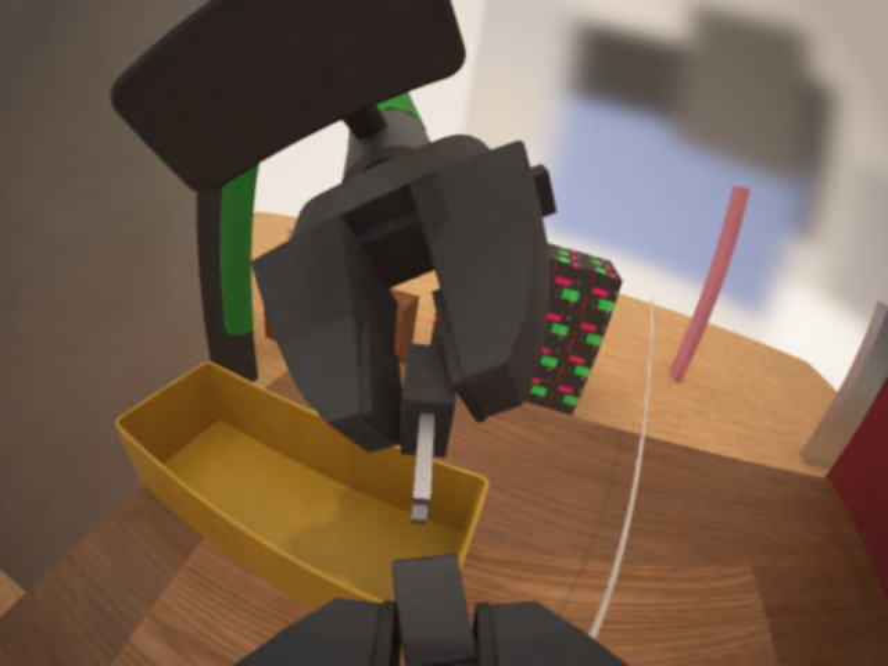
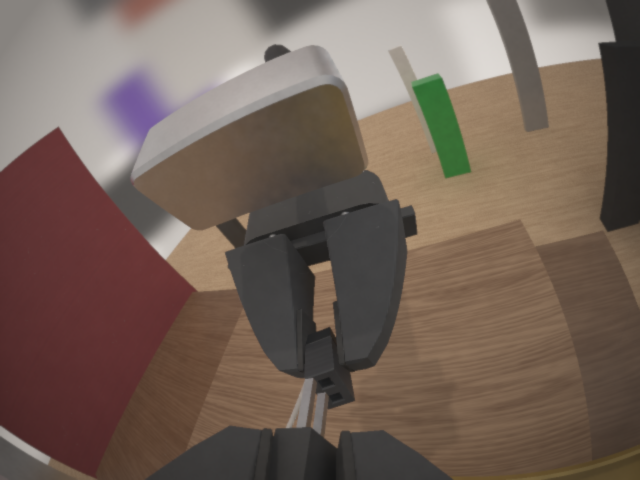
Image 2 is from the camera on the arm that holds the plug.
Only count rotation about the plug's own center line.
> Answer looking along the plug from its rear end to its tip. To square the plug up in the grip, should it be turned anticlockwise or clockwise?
clockwise
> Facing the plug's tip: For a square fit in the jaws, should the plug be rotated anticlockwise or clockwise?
anticlockwise
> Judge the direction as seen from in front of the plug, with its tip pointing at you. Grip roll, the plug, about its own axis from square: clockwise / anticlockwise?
clockwise
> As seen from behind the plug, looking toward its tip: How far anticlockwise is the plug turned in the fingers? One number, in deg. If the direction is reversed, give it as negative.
27
